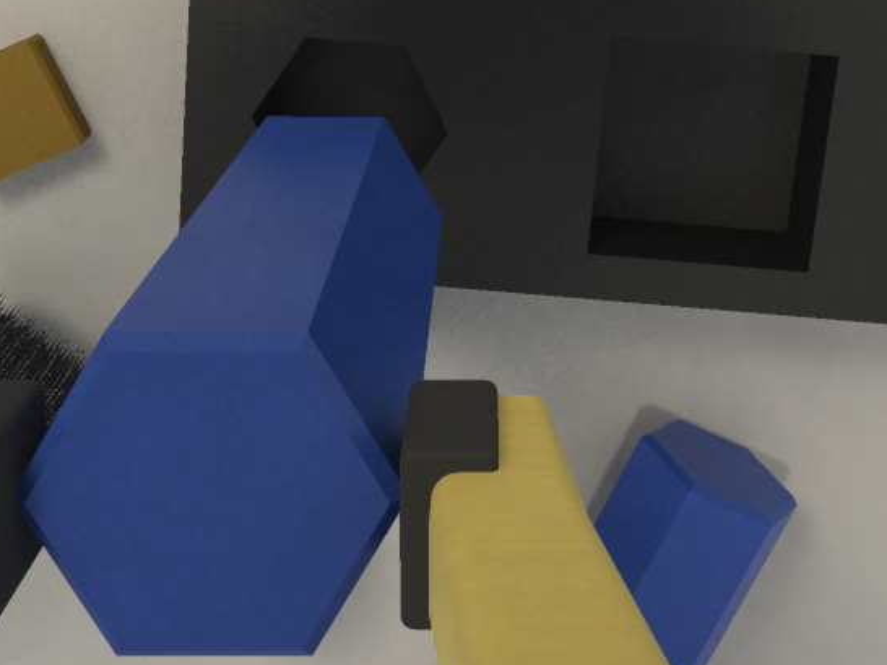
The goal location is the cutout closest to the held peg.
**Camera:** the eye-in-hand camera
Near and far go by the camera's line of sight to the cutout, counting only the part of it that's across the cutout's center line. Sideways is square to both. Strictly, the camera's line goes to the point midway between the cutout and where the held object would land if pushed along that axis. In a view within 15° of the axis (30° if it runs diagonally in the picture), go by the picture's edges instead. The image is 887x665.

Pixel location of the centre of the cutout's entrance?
(350, 125)
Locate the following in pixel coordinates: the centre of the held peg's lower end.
(327, 212)
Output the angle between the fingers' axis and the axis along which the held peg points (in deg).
0°
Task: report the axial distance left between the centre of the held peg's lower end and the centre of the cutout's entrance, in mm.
37.0 mm
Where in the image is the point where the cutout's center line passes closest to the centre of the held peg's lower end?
(322, 198)
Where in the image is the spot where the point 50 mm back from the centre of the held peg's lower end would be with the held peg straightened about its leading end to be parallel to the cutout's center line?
(272, 370)
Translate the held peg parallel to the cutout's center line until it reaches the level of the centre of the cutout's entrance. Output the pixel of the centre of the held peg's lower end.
(354, 137)
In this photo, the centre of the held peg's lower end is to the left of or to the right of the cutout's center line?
right
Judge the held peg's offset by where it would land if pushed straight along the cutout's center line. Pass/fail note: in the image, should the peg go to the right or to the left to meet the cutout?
To the left
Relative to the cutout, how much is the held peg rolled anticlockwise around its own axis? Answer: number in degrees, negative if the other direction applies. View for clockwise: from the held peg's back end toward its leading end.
5
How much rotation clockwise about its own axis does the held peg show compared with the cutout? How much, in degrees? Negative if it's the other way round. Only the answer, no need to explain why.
-5
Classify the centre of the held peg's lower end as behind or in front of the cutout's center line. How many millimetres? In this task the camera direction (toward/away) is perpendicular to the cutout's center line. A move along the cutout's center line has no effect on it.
behind, 1.7 mm
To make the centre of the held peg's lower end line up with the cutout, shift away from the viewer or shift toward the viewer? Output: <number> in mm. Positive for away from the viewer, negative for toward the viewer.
-1.7
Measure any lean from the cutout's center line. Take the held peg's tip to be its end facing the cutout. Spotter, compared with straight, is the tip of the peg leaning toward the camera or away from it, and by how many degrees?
Away from the camera, 4°
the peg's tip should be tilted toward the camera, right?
yes
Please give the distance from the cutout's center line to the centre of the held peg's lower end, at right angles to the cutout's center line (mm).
2.1 mm
